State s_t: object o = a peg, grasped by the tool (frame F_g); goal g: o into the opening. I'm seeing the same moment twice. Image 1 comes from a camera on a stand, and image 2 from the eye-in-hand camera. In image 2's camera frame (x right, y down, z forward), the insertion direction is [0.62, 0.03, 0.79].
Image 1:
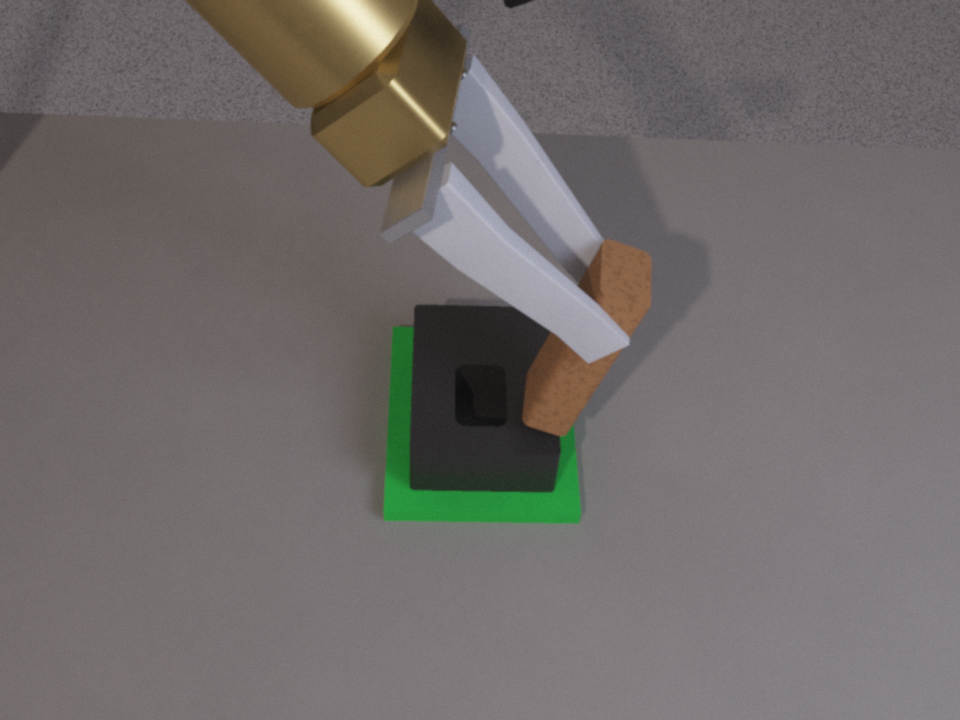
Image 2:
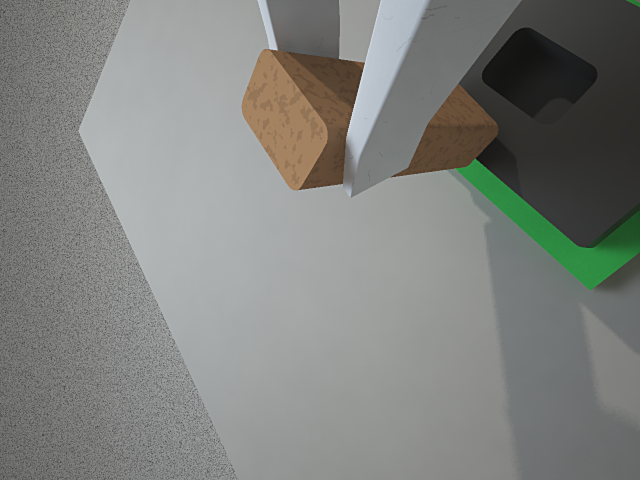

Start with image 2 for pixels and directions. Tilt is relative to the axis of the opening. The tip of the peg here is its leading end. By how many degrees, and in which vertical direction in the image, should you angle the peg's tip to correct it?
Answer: 12° down
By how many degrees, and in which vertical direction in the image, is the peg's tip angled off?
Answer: 12° up
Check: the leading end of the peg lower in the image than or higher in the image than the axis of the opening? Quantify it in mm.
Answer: 13.7 mm lower
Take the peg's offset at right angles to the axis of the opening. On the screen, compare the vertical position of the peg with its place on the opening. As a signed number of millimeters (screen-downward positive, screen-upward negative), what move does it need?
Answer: -13.7 mm
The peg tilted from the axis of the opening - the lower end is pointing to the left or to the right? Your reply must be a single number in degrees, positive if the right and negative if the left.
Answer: 11
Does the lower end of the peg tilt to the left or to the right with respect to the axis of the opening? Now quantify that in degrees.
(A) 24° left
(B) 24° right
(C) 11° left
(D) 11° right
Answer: D
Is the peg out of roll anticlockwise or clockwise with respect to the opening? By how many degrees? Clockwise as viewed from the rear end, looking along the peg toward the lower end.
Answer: 7° clockwise
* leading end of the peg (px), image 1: (547, 402)
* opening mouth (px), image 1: (480, 394)
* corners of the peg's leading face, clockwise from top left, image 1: (527, 367), (571, 381), (567, 438), (521, 424)
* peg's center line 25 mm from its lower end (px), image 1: (567, 368)
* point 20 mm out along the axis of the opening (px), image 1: (483, 367)
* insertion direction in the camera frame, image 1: [-0.05, 0.65, 0.76]
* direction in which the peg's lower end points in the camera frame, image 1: [-0.33, 0.63, 0.71]
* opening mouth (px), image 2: (535, 75)
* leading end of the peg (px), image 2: (453, 121)
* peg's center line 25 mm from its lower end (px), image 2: (417, 120)
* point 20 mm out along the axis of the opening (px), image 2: (523, 54)
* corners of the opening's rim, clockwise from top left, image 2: (522, 22), (604, 72), (548, 130), (476, 77)
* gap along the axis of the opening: 7.7 mm
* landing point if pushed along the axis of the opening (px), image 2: (460, 125)
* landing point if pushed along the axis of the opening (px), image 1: (545, 412)
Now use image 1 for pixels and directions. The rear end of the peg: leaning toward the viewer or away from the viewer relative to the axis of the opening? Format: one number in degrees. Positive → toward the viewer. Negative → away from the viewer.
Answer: -3
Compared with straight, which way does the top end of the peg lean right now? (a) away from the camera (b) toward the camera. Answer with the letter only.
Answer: a
